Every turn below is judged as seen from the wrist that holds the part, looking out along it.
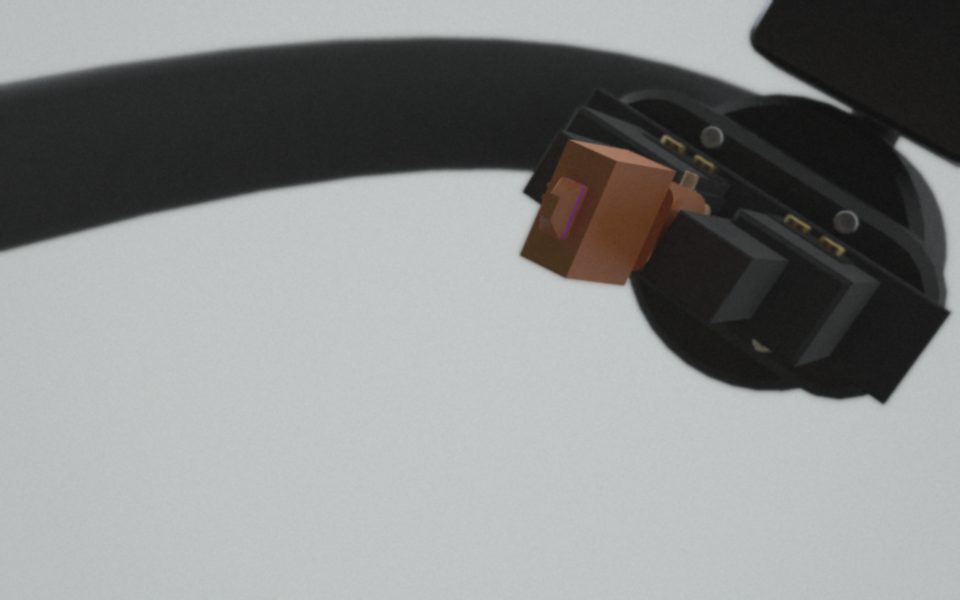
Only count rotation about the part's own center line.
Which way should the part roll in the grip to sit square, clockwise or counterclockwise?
counterclockwise
